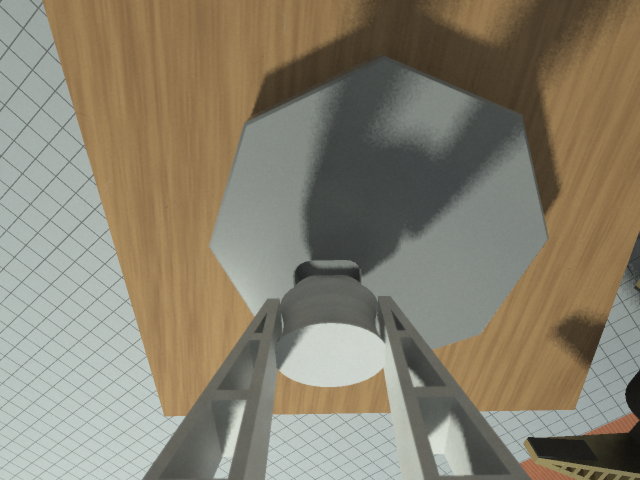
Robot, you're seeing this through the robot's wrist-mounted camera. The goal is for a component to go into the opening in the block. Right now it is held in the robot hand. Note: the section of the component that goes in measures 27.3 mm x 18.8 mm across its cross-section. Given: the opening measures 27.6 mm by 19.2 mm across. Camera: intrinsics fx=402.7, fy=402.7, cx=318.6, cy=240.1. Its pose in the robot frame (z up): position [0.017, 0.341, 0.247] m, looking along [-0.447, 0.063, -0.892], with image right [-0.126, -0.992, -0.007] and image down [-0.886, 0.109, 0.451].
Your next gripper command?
It's lined up and straight, so slide it straight in.
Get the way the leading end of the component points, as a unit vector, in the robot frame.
[0.00, 0.00, -1.00]
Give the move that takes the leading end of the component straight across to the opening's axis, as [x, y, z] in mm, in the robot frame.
[0.0, 0.0, 0.0]
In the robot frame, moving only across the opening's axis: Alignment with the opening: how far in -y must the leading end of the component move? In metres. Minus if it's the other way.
0.0000
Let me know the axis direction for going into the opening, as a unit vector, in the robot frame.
[0.00, 0.00, -1.00]
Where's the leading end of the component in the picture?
[328, 291]
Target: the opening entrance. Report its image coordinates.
[328, 281]
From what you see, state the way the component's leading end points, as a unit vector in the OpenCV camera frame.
[0.01, -0.45, 0.89]
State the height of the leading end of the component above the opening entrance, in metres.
0.0078 m
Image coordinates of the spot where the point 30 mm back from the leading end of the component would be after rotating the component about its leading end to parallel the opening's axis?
[329, 342]
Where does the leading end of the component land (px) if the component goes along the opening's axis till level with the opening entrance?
[328, 281]
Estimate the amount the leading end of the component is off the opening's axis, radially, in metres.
0.0000 m
